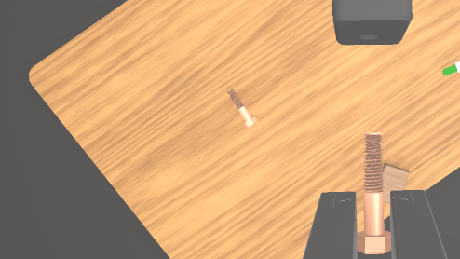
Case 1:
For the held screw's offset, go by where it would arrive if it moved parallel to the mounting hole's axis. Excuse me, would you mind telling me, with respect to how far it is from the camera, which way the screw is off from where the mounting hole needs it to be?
Too near the camera
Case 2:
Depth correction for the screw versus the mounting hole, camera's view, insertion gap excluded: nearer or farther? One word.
farther
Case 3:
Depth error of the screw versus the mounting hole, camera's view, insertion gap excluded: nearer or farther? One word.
nearer
